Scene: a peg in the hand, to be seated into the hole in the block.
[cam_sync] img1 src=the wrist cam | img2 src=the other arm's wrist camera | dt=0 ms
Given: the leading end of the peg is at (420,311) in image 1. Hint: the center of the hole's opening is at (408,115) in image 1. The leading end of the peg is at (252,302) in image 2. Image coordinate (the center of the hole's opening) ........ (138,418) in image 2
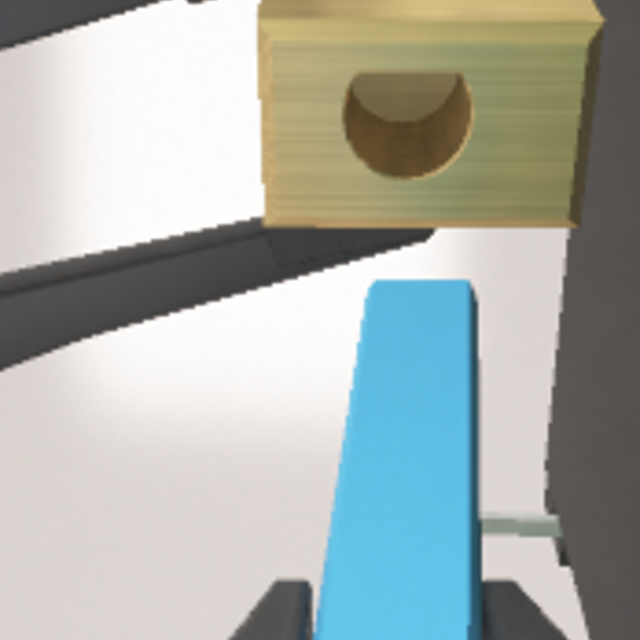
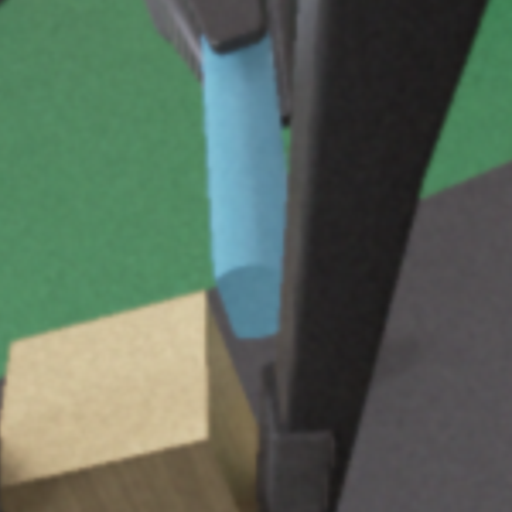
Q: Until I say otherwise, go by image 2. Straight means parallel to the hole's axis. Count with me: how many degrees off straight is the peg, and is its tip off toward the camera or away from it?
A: 4 degrees, away from the camera.

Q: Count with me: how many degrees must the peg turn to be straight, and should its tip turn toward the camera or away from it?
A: 4 degrees, toward the camera.

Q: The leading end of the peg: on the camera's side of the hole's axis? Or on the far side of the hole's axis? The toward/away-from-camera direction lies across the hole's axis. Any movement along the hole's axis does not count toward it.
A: Camera's side

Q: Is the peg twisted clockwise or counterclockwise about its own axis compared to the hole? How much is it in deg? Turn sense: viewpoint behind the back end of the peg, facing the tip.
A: Counterclockwise, 2°

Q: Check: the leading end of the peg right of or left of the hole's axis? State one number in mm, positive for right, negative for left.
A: +15.9

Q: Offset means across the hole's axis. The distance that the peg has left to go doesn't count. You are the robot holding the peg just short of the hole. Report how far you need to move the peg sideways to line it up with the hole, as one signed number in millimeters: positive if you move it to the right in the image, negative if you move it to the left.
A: -15.9 mm
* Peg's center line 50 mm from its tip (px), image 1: (403,559)
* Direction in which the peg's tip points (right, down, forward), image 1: [0.06, -0.63, 0.77]
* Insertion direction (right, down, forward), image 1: [-0.01, -0.63, 0.78]
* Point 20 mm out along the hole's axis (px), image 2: (141,327)
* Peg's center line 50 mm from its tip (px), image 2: (236,108)
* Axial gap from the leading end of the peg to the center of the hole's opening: 21.0 mm
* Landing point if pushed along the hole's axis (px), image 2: (258,396)
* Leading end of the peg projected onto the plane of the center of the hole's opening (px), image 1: (414,242)

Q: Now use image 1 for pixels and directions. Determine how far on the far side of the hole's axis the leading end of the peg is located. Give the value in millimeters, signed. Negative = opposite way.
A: +16.3

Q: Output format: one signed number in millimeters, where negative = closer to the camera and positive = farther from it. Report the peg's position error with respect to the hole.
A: 16.3
